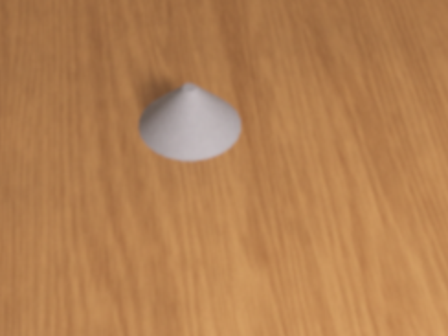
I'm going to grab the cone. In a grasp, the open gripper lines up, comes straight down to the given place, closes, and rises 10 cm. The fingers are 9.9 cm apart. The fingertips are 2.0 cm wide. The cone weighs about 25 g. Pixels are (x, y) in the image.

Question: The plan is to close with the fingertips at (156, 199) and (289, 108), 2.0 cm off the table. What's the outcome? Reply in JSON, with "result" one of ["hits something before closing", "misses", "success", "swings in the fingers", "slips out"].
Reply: {"result": "misses"}
